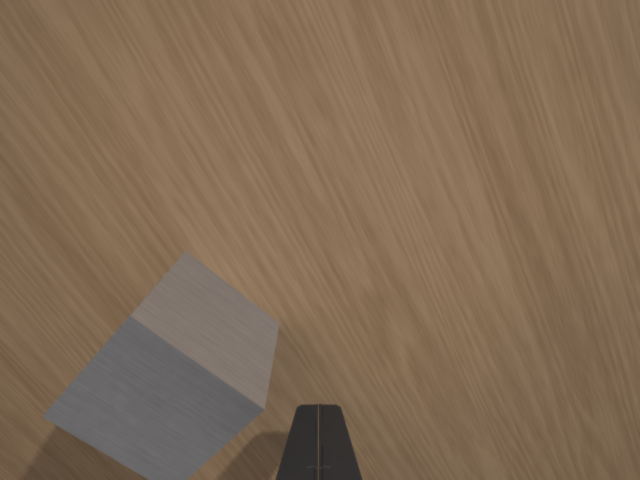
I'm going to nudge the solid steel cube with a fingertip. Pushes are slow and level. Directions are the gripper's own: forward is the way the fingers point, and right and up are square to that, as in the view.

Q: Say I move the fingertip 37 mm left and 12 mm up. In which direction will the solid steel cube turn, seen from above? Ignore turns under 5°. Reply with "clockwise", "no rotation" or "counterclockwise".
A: clockwise

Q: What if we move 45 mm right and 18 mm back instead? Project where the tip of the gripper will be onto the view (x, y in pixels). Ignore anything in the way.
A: (466, 453)
